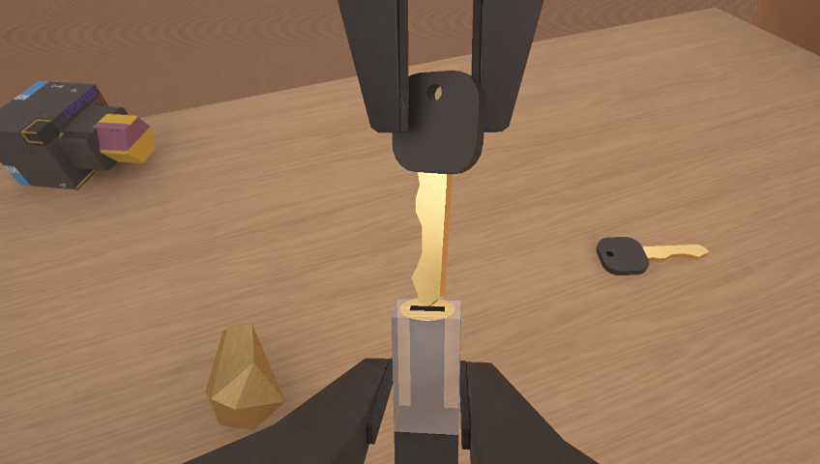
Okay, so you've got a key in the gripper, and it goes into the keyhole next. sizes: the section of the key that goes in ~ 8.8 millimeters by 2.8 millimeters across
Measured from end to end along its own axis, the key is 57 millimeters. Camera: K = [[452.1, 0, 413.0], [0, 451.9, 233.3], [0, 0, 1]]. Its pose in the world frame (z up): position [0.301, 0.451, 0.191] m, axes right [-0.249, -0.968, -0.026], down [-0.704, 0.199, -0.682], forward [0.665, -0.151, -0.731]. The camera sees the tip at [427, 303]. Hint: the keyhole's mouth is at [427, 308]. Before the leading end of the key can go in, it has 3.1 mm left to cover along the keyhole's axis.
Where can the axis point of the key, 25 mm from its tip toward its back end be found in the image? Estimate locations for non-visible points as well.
[432, 208]
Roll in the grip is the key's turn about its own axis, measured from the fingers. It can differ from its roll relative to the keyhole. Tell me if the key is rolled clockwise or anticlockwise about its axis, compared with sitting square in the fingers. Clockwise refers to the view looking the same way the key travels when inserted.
Clockwise
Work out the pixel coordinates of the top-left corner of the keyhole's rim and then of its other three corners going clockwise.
[410, 305], [444, 306], [444, 311], [409, 310]
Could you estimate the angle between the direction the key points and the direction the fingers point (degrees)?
6
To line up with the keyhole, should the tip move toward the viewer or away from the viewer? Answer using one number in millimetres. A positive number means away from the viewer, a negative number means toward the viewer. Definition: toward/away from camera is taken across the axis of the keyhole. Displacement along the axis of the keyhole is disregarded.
4
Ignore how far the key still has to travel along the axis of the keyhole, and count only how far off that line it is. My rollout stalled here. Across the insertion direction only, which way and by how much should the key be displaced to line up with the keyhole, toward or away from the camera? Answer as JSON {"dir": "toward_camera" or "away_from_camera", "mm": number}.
{"dir": "away_from_camera", "mm": 4}
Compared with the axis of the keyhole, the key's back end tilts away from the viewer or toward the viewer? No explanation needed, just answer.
Away
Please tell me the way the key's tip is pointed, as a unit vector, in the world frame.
[-0.57, 0.21, -0.80]
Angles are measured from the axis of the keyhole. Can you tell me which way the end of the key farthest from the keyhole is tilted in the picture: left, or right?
Right
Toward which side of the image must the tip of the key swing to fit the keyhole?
Right
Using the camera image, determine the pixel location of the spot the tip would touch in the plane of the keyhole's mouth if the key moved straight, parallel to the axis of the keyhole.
[427, 314]
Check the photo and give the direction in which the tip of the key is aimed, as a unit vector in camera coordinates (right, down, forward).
[-0.05, 0.98, 0.17]
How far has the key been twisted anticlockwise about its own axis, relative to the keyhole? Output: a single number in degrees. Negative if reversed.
-29
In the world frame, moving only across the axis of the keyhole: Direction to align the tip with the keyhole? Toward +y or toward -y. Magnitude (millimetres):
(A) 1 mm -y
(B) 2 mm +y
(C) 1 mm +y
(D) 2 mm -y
A
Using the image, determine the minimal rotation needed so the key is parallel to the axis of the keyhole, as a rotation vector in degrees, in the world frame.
[-4, -4, 2]
